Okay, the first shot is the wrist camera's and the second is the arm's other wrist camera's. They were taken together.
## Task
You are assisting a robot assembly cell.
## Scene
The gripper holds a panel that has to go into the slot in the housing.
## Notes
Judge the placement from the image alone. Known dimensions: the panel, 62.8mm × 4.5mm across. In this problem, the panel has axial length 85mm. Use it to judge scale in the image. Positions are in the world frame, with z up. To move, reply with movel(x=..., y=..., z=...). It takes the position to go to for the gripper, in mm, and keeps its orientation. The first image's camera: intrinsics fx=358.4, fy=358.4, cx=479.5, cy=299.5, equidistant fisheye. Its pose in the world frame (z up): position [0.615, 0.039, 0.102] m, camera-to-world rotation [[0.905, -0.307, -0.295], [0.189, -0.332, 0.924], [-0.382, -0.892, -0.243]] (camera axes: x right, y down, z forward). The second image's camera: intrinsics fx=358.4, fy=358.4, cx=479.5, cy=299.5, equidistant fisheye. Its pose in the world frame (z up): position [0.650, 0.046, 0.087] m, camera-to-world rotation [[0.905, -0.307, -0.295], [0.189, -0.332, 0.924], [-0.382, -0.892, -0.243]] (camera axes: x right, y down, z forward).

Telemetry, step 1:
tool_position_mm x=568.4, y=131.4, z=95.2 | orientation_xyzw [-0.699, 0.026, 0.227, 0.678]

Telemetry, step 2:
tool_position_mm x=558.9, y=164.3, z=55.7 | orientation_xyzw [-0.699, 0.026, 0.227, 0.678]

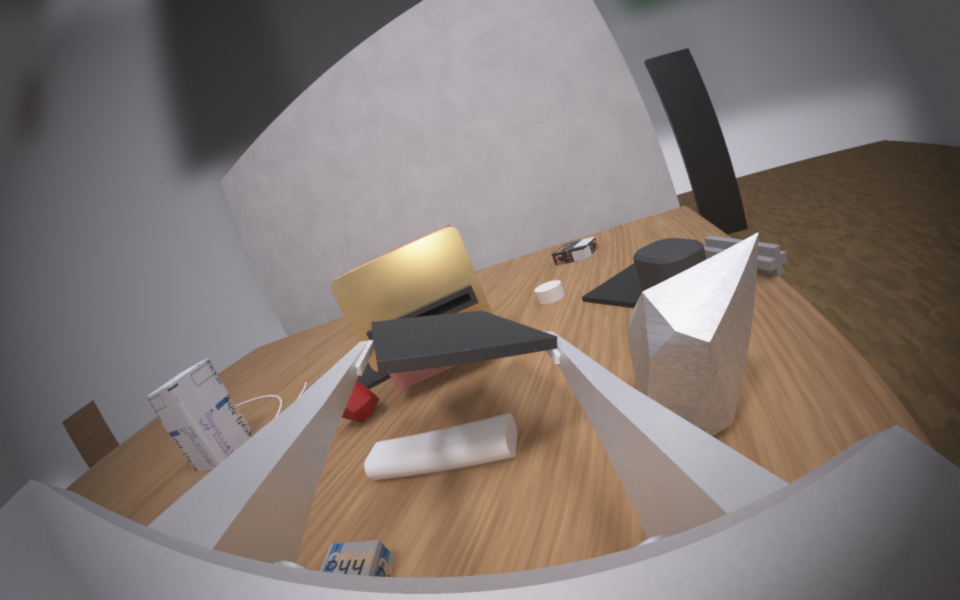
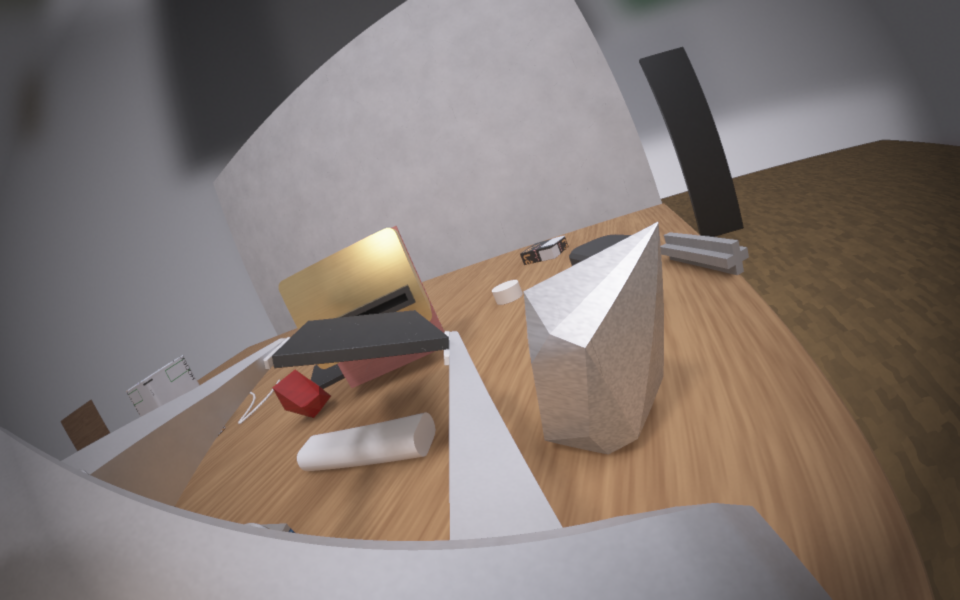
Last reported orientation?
[-0.699, 0.026, 0.227, 0.678]
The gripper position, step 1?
x=568.4, y=131.4, z=95.2
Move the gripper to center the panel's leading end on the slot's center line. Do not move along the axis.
movel(x=555.2, y=162.7, z=54.3)
